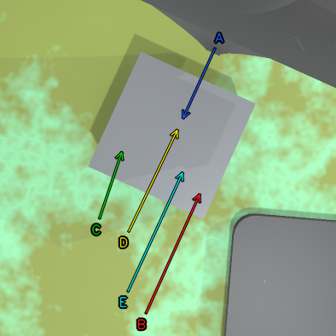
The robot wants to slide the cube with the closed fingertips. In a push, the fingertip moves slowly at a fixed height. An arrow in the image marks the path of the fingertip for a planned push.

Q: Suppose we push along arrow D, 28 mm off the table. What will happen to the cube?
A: It slides along with almost no turn.
